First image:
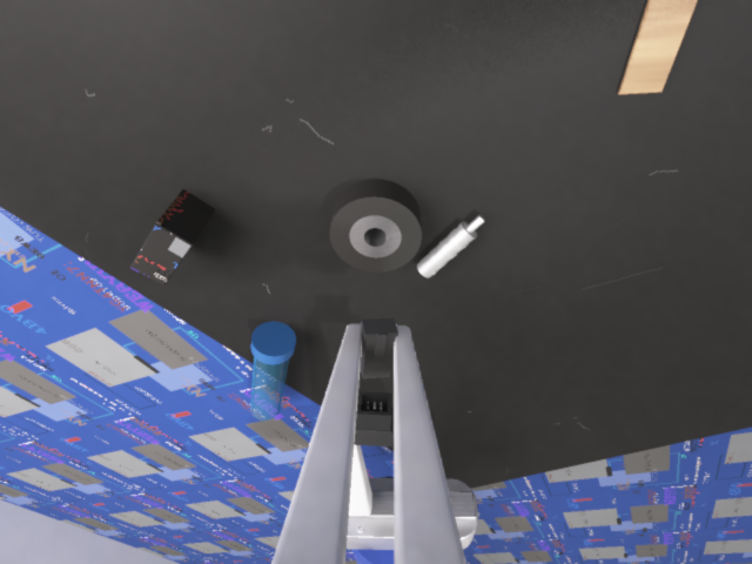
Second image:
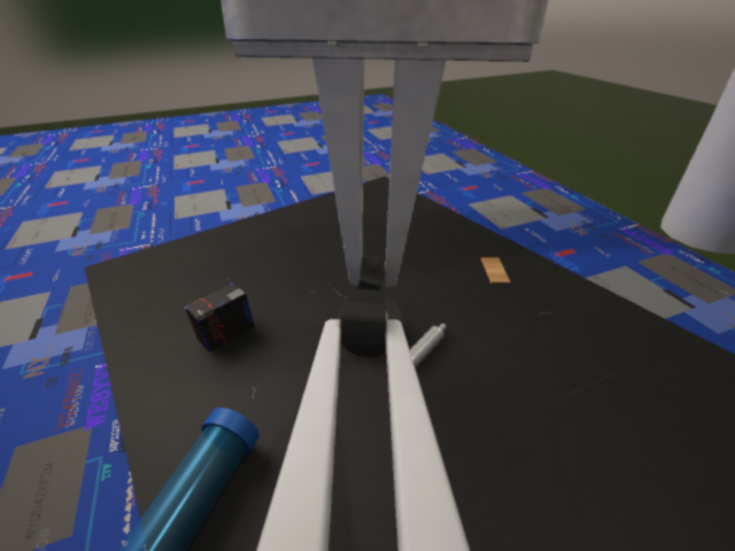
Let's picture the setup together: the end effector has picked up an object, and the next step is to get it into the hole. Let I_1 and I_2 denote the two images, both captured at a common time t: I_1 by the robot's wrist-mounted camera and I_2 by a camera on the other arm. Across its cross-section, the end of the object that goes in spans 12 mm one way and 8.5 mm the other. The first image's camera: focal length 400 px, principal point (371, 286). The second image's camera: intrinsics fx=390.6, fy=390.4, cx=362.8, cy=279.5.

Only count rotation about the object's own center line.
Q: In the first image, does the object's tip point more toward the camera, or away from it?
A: away
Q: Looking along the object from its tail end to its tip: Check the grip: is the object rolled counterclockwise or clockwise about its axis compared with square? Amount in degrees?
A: counterclockwise, 11°
